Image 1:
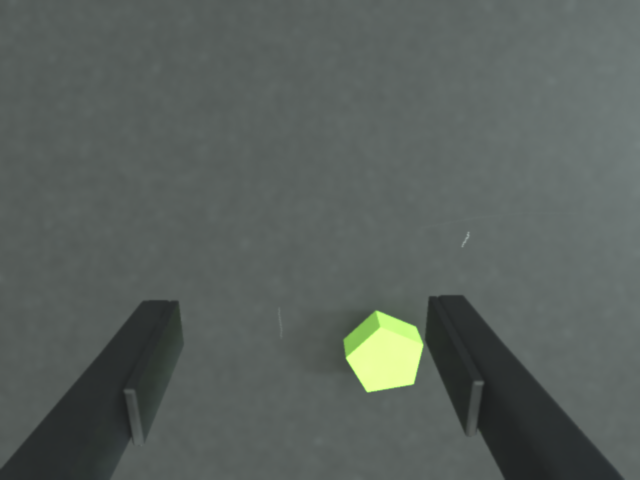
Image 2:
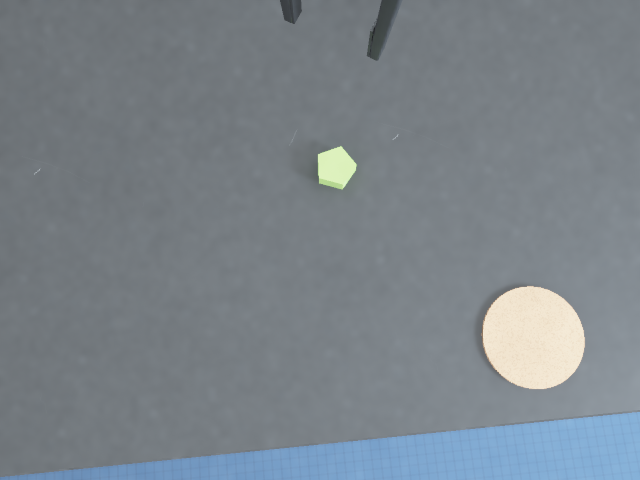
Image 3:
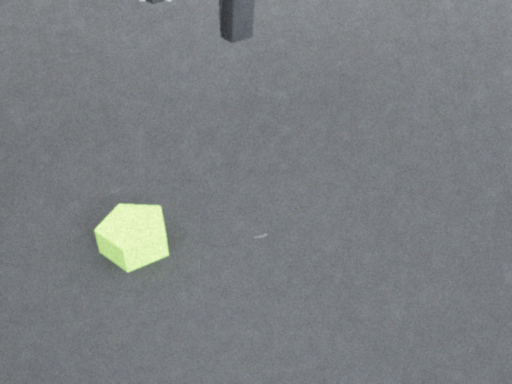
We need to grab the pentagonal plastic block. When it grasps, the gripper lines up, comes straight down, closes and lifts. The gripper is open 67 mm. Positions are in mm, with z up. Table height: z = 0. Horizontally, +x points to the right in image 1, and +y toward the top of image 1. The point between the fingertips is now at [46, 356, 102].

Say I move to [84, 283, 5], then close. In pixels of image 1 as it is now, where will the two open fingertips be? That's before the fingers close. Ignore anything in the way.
[315, 346] and [443, 344]

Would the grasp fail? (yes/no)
no
